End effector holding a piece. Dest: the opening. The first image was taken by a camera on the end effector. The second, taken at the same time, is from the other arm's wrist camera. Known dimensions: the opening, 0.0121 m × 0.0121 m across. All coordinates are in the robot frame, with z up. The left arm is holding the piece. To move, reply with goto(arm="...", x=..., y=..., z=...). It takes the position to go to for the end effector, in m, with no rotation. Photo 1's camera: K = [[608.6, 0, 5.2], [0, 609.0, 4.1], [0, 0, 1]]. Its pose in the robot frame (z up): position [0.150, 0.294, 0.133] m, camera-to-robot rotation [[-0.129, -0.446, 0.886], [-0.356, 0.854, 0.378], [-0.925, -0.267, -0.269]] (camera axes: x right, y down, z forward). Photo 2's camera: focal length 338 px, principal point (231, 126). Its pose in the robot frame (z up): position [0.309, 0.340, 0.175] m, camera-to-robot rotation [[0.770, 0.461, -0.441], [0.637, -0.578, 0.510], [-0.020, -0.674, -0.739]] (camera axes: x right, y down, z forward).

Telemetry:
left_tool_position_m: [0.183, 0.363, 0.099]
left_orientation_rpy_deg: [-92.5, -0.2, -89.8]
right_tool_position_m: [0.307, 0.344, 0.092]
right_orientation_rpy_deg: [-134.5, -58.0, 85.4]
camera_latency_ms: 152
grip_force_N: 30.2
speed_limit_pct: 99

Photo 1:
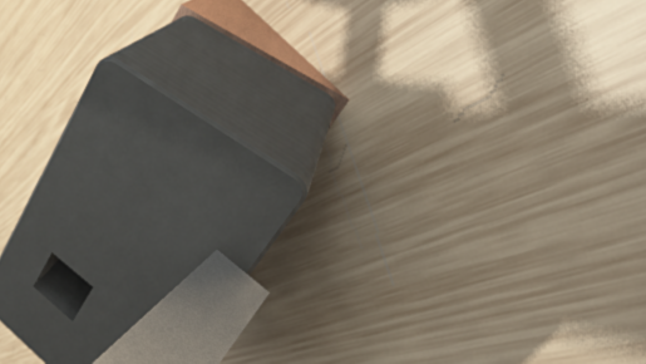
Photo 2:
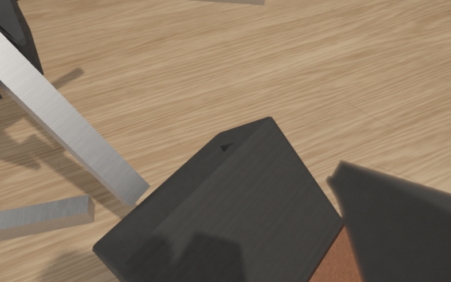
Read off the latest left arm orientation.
[-92.5, -0.2, -89.8]
